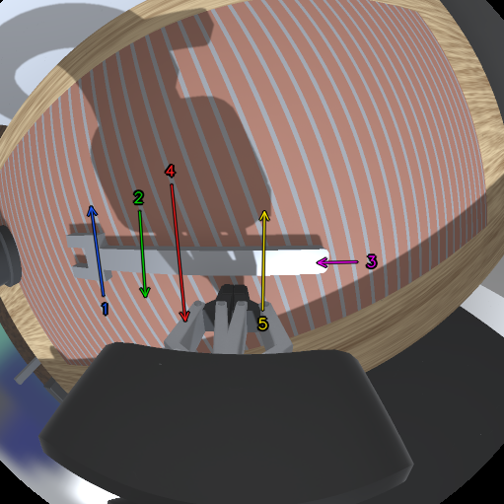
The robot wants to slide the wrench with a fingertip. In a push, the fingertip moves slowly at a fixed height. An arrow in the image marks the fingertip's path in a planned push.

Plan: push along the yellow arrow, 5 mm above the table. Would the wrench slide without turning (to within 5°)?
No.
